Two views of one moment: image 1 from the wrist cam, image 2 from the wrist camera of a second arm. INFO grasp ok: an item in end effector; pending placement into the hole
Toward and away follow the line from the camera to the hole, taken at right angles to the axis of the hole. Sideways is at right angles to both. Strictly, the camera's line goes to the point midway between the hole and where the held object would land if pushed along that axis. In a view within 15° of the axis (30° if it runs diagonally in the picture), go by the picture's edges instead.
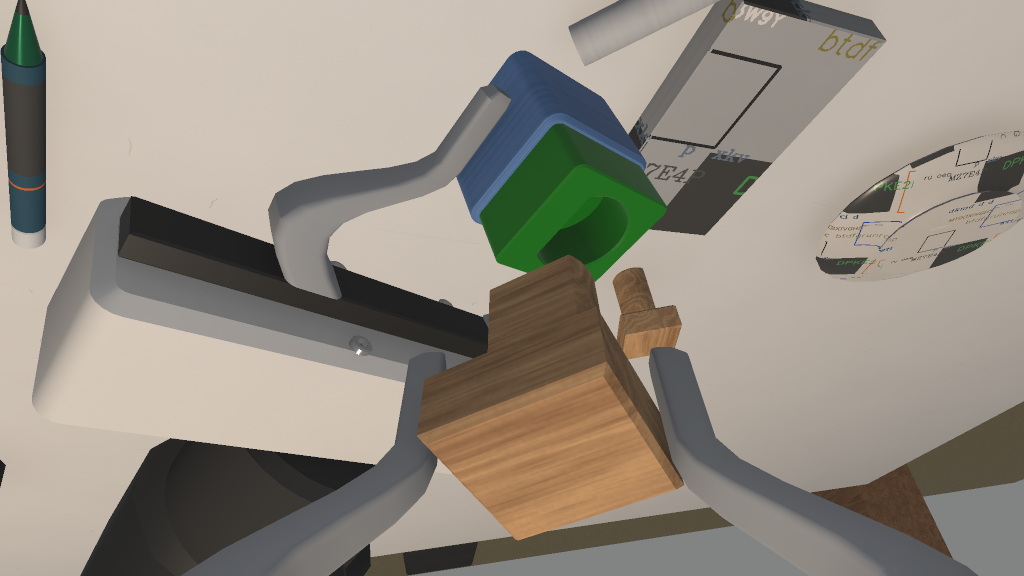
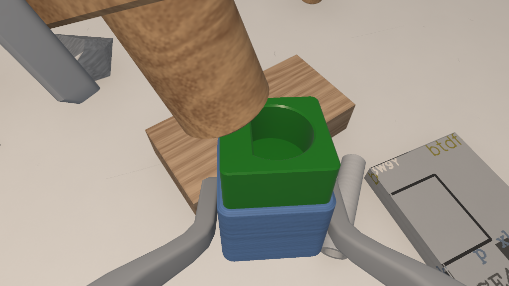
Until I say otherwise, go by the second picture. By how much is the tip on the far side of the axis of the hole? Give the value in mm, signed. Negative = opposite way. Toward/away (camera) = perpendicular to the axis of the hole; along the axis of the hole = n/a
-7.2

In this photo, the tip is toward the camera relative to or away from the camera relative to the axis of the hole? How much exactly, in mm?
toward, 7.2 mm

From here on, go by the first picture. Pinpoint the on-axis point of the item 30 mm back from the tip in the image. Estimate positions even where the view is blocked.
(552, 421)

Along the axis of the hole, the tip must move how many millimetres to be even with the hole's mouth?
12.5 mm

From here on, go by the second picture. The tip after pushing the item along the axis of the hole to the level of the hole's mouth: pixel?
(228, 151)

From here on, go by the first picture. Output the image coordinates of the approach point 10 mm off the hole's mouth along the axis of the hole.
(602, 272)

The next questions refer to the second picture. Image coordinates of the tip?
(225, 106)

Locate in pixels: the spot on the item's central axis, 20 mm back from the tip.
(172, 10)

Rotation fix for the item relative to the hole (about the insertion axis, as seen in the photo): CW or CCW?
CCW

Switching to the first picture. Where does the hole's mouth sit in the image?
(583, 235)

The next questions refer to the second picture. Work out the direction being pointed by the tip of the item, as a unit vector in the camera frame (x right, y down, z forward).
[0.35, 0.66, 0.67]

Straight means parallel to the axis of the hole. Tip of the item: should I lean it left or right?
Left.

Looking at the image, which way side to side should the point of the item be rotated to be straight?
Left

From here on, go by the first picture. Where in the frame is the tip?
(542, 291)

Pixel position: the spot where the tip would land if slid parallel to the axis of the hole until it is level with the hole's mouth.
(521, 242)

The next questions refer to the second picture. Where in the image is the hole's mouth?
(274, 129)

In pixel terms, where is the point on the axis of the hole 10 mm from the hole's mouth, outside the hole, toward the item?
(277, 95)

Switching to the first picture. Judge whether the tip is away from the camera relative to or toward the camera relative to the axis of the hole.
toward

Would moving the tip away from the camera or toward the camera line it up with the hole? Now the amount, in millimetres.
away, 6.1 mm
